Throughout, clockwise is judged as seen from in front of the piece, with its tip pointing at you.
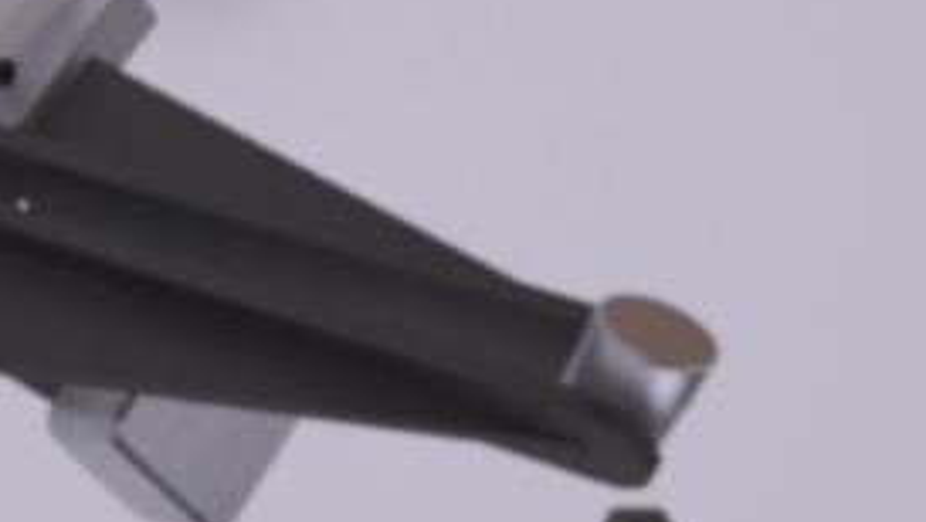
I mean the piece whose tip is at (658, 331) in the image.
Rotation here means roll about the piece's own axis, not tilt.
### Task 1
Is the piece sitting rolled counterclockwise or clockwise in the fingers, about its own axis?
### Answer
Counterclockwise
